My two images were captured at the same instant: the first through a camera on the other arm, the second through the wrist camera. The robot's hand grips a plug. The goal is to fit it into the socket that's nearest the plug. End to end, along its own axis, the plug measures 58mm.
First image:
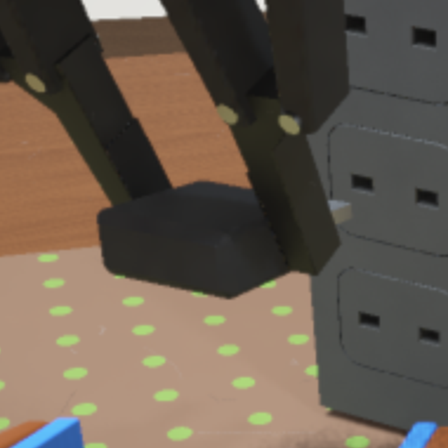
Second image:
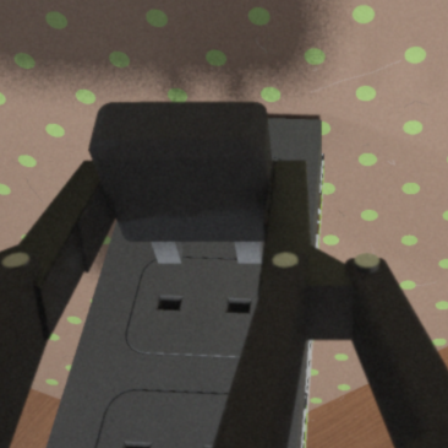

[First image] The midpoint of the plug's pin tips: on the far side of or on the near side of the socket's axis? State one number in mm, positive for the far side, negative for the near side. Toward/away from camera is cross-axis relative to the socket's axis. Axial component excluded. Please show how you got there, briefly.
The first image: tip at (307, 202), socket at (394, 191)
The second image: tip at (210, 257), socket at (204, 304)
Let g be the gap along the axis, d the offset away from the first image's camera, and s the offset downward in the first image
s ≈ -9.1 mm
In the first image it looks 21.7 mm out along the axis: 0.6 g + 0.8 d + 0.02 s = 21.7
In the second image it looks 4.4 mm across the axis (right is positive): 0.96 d - 0.27 s = 4.4
Solving: g = 33.8 mm, d = 2.0 mm
Answer: 2.0
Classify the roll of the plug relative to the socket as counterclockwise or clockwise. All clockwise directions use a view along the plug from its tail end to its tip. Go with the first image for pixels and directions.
counterclockwise
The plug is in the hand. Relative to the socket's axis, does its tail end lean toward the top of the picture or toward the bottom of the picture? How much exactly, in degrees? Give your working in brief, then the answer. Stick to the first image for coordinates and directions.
Tip at (307, 202)
50 mm back along its center line: (183, 247)
If it were straight, that would be at (186, 267)
The difference has a component of 18.7 px toward the top of the picture
At about 4.46 px/mm, that's 18.7 / 4.46 = 4.2 mm
Its tail end leans asin(4.2 / 50) = 5° that way, so its tip points toward the bottom of the picture
Answer: up, 5°
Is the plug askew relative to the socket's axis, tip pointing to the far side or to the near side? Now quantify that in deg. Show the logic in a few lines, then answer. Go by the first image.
If it were straight, the plug would be seen about 41° from end-on
It's seen about 38° from end-on
Its tail end leans 41 - 38 = 3° to the near side, so its tip points to the far side
Answer: far side, 3°
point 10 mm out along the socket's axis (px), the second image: (200, 286)
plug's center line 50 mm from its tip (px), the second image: (183, 145)
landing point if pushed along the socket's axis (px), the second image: (223, 322)
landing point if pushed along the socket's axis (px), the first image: (373, 167)
